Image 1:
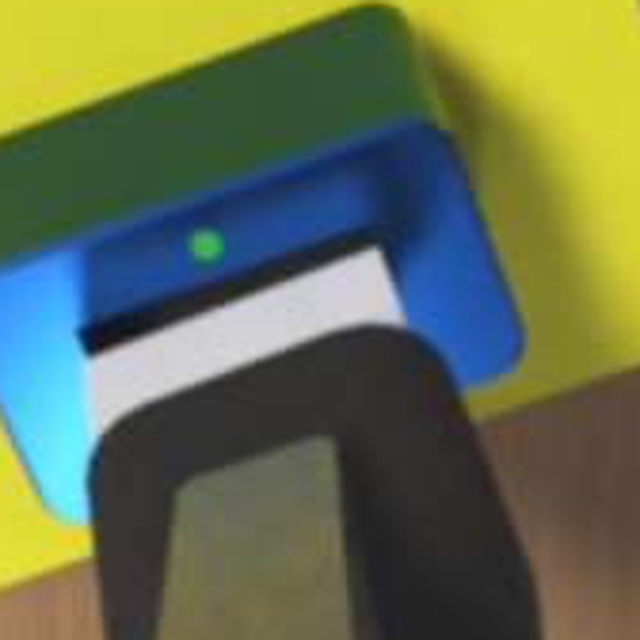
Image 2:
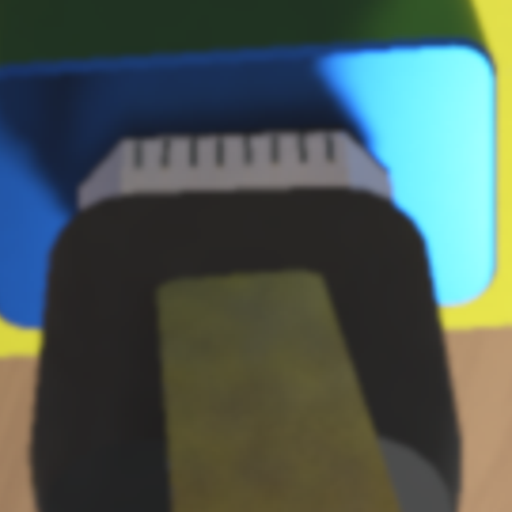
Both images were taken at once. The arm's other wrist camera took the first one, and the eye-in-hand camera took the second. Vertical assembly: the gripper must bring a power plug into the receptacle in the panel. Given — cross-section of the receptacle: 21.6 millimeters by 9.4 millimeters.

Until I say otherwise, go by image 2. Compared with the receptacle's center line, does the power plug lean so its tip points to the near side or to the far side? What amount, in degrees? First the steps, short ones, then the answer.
Tip at (236, 192)
10 mm back along its center line: (239, 275)
If it were straight, that would be at (247, 279)
The difference has a component of 4.3 px to the near side
At about 12.89 px/mm, that's 4.3 / 12.89 = 0.3 mm
Its back end leans asin(0.3 / 10) = 2° that way, so its tip points to the far side
So: 2° to the far side

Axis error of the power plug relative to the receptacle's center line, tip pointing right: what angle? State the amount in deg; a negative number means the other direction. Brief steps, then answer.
Tip at (236, 192)
10 mm back along its center line: (239, 275)
If it were straight, that would be at (247, 279)
The difference has a component of 7.5 px left
At about 15.5 px/mm, that's 7.5 / 15.5 = 0.5 mm
Its back end leans asin(0.5 / 10) = 3° that way, so its tip points right
So: 3

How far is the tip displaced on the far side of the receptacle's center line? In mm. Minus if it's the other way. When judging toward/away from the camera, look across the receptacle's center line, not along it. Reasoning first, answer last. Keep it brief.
Image 2: tip at (236, 192), receptacle at (235, 190)
Image 1: tip at (251, 355), receptacle at (244, 330)
Let g be the gap along the axis, d the offset away from image 2's camera, and s the offset to the right in image 2
s ≈ 0.0 mm
In image 2 it looks 0.1 mm out along the axis: 0.55 g + 0.83 d = 0.1
In image 1 it looks 1.7 mm out along the axis: 0.54 g - 0.81 d + 0.23 s = 1.7
Solving: g = 1.7 mm, d = -1.0 mm
So: -1.0

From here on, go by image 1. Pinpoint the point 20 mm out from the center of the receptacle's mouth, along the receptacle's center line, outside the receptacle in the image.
(272, 508)

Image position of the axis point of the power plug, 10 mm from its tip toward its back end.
(274, 441)

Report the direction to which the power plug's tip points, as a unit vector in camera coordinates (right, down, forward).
[-0.11, -0.39, 0.91]

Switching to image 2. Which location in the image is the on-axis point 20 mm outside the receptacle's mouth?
(257, 372)

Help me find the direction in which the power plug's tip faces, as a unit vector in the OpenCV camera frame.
[0.04, -0.37, 0.93]

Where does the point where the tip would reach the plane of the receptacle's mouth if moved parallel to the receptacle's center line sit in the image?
(234, 178)

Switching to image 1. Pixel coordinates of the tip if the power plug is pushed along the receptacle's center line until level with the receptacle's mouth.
(249, 342)

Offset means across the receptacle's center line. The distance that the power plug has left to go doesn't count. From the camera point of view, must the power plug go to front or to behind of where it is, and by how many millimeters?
To front, 0.9 mm
